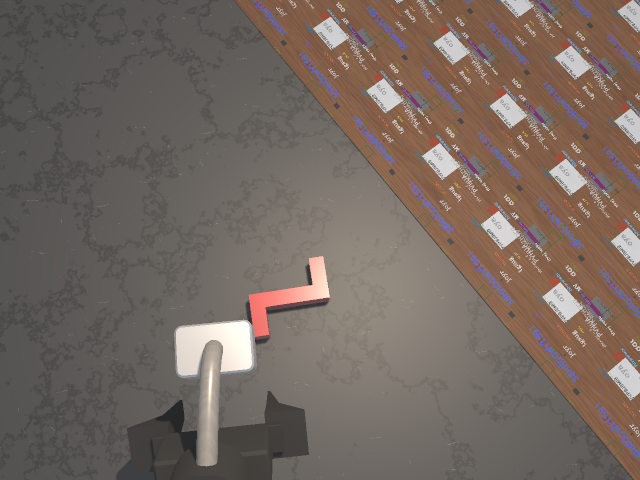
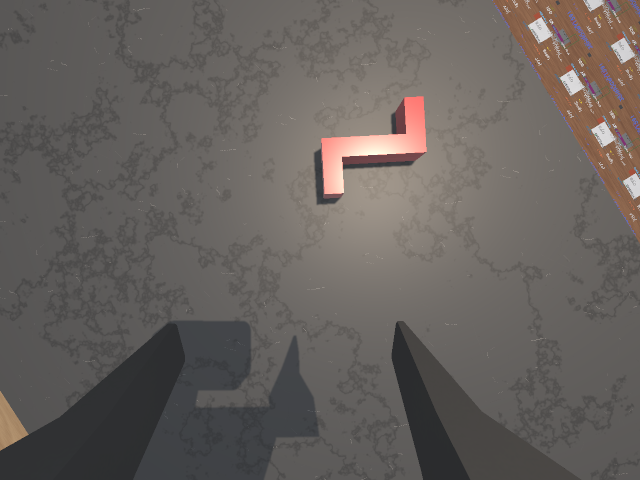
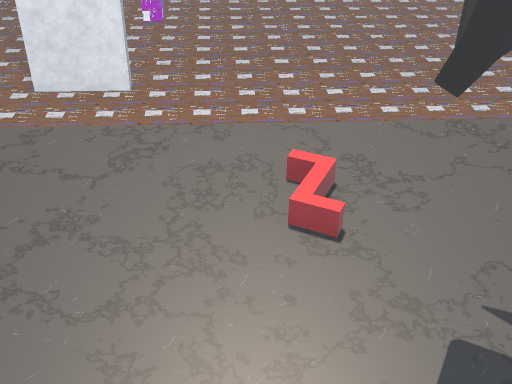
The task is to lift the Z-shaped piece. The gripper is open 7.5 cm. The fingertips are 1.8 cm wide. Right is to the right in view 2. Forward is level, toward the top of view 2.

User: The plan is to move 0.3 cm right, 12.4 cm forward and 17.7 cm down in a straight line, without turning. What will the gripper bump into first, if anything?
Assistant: The Z-shaped piece
